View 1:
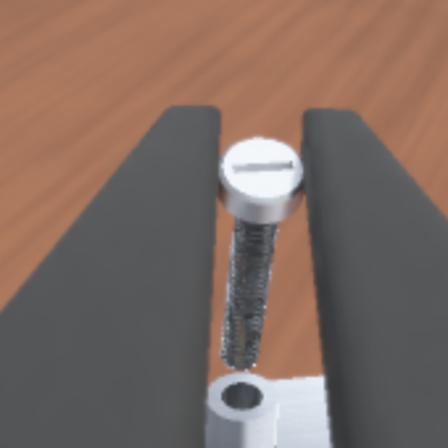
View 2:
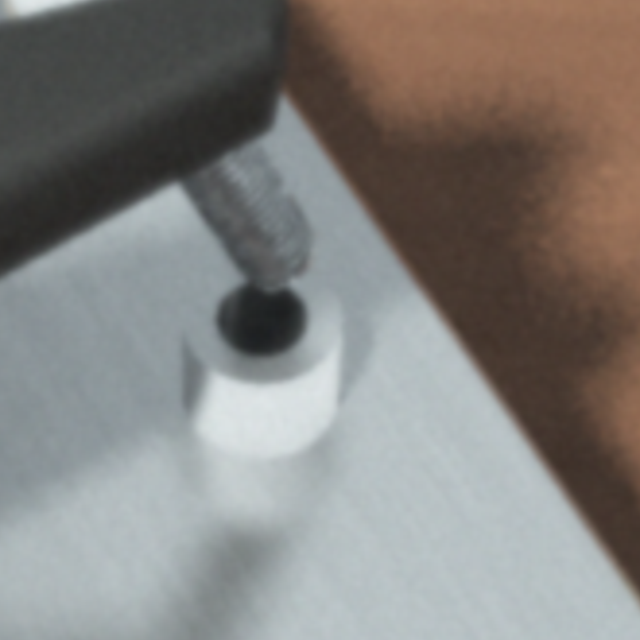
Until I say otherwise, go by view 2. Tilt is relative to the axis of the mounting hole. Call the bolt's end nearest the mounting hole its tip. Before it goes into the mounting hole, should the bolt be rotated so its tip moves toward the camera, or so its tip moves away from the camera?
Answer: It should be rotated so its tip moves toward the camera.
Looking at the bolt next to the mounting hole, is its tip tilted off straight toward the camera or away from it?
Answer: Its tip is tilted off away from the camera.
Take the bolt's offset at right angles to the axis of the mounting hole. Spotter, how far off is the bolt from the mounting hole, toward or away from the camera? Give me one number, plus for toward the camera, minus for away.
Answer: -1 mm
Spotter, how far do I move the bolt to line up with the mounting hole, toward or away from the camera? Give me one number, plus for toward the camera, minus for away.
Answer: +1 mm
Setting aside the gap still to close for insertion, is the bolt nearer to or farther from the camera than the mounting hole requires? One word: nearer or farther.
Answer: farther
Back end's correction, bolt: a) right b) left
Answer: a
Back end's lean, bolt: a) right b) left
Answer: b
